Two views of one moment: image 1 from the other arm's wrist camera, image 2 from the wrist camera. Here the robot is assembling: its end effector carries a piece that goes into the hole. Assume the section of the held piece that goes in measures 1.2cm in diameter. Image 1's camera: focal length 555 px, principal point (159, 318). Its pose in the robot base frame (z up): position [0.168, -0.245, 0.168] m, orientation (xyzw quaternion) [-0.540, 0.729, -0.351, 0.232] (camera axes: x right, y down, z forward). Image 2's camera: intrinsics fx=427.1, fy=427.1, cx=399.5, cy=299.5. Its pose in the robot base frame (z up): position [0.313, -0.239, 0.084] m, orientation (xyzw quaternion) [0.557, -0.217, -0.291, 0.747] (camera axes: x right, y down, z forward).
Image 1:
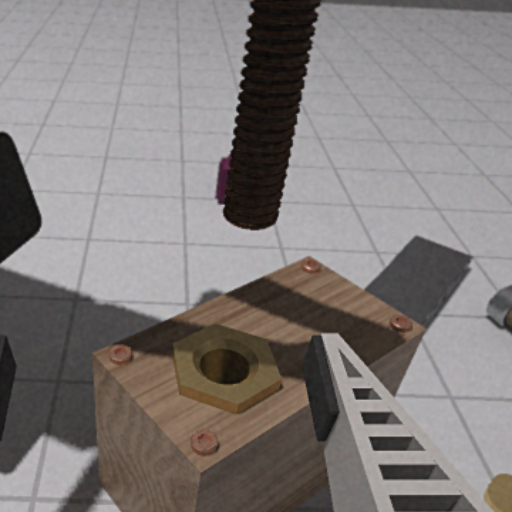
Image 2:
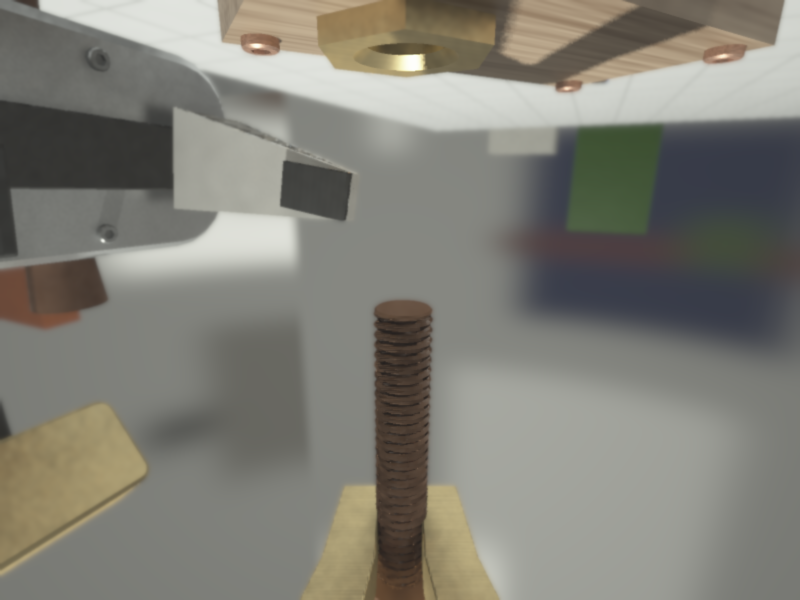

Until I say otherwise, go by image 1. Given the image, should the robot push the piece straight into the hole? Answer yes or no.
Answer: Yes. It's lined up and straight, so guide it straight in.
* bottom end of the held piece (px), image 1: (249, 216)
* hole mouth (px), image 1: (225, 360)
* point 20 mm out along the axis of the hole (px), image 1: (235, 301)
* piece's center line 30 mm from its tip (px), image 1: (274, 68)
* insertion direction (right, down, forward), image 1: [-0.04, 0.76, 0.65]
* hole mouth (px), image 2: (406, 58)
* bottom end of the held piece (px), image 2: (403, 307)
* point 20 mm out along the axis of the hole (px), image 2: (405, 183)
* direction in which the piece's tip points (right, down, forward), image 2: [0.01, -0.96, -0.29]
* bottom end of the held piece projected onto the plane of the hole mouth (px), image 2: (404, 58)
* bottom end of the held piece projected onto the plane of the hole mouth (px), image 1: (225, 361)
